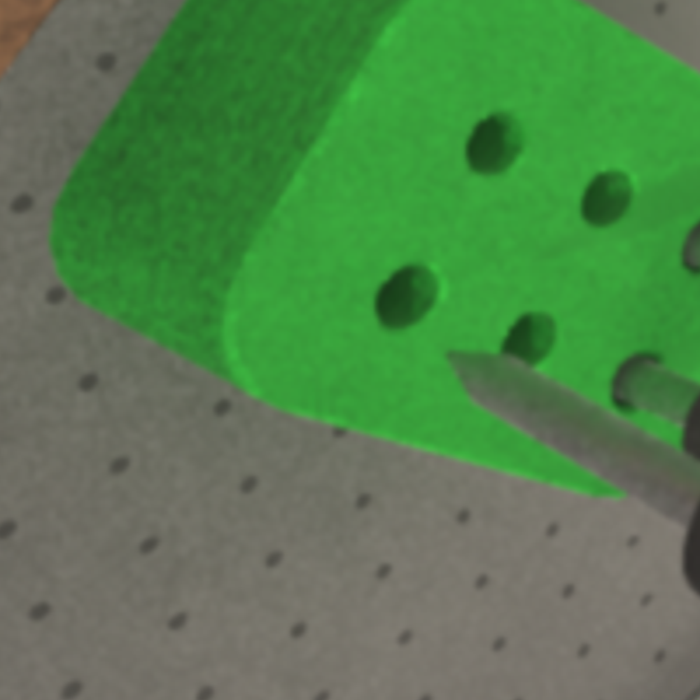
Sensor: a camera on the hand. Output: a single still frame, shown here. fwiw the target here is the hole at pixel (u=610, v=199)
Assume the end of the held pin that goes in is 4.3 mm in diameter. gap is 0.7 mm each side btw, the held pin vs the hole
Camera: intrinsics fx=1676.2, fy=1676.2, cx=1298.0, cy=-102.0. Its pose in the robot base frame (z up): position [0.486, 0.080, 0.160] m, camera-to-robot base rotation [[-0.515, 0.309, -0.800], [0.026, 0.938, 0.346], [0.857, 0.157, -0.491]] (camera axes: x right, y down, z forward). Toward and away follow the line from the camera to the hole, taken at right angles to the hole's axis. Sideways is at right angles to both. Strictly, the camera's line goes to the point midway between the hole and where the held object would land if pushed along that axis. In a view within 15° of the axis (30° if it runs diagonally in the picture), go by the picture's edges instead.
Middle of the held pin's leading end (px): (449, 353)
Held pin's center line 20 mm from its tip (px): (593, 437)
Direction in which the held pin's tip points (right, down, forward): [-0.83, -0.17, 0.54]
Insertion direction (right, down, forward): [-0.86, -0.16, 0.49]
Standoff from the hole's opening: 8.8 mm
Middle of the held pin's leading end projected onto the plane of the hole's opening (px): (386, 324)
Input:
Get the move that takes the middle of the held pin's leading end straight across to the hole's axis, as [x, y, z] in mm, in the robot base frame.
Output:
[-22.8, -0.3, 0.0]
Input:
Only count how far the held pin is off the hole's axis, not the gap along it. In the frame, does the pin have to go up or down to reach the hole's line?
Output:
It has to go up in the frame.
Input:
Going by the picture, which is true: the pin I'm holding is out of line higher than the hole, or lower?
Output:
lower
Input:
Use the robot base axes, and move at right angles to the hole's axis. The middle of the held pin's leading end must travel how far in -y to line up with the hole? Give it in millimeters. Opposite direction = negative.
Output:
0.3
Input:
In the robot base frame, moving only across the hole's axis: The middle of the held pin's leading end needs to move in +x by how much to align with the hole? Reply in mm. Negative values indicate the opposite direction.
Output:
-22.8
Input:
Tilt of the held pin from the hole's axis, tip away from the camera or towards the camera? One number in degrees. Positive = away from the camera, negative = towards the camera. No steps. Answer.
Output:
2
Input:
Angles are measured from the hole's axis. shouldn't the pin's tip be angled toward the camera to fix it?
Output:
yes
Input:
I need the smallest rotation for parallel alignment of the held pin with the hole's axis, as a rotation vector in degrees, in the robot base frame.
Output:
[0, -3, 0]
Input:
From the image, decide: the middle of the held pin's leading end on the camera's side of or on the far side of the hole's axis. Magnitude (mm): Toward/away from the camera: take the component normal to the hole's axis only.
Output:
15.1 mm to the camera's side
